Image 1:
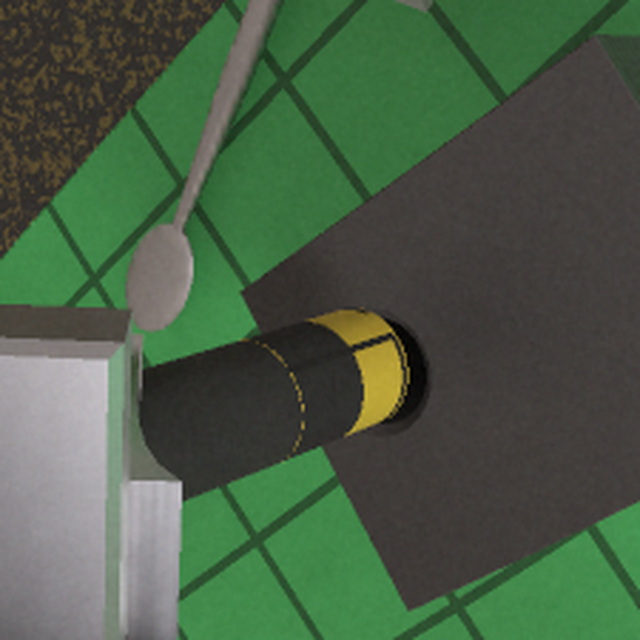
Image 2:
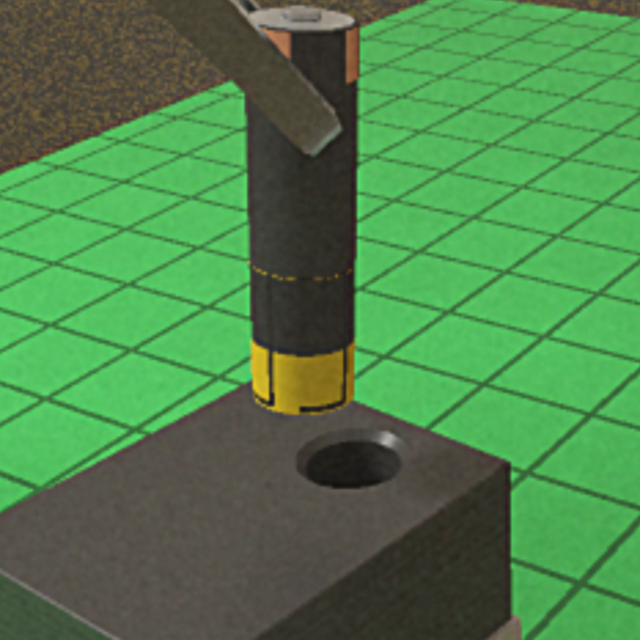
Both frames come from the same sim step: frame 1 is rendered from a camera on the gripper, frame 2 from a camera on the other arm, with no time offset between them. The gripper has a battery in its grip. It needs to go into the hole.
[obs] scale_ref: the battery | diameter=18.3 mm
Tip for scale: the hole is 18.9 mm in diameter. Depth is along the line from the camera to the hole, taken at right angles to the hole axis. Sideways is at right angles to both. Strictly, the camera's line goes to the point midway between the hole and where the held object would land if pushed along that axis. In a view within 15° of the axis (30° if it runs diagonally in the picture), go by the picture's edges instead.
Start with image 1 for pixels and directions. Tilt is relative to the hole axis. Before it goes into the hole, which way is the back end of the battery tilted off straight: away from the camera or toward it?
The back end is tilted 6° away from the camera.
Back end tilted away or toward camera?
away
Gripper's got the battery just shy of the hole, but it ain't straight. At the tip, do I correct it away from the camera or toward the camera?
Away
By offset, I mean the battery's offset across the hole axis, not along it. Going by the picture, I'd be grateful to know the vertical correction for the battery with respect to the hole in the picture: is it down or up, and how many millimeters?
Down, 1.8 mm
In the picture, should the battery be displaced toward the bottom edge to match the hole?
Yes
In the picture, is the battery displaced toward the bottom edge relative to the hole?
No
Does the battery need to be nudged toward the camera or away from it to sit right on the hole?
Away from it
